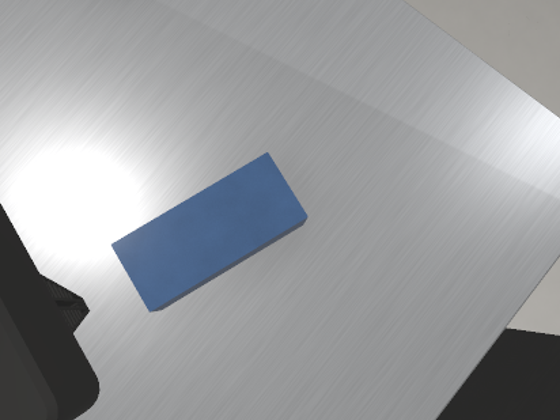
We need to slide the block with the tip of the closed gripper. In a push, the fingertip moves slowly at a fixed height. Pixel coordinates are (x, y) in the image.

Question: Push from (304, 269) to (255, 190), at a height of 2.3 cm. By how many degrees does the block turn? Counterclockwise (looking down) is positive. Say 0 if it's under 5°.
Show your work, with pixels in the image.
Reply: In the image, it goes mostly up.
The center of mass is at (212, 234).
The push's line passes right of the center of mass.
Pushing up, right of the center of mass, turns it counterclockwise.
Answer: 33
